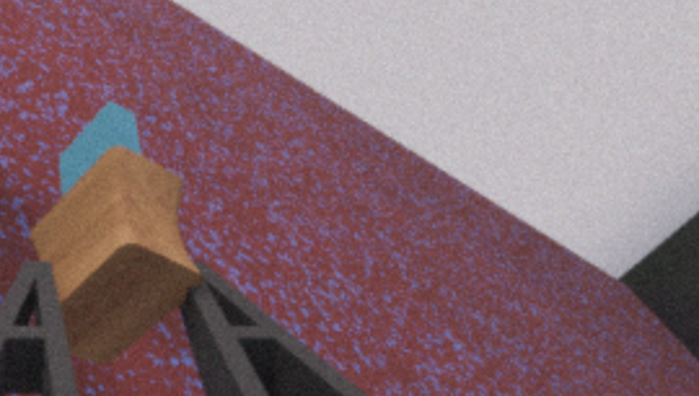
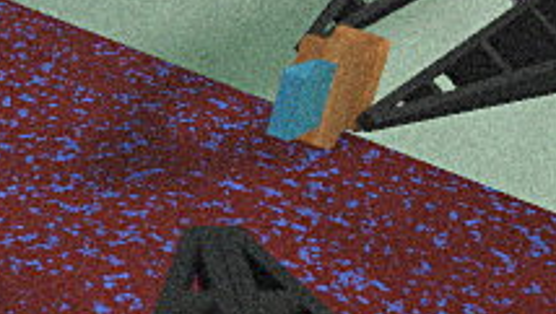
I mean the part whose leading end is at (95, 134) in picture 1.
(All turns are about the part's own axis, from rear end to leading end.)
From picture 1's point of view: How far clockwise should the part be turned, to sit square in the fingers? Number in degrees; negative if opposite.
-32
